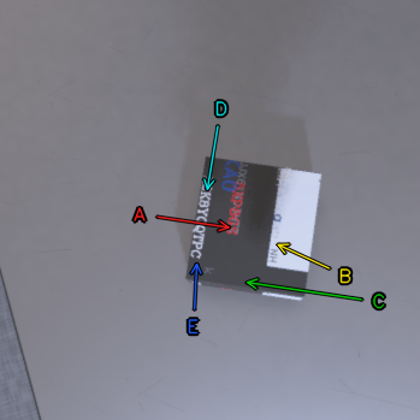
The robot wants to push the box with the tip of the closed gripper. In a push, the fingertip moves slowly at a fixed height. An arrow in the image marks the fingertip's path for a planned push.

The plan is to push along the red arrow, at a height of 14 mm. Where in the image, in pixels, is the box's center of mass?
(254, 230)

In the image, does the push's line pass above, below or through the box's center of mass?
Through it

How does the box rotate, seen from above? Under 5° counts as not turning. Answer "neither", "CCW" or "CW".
neither
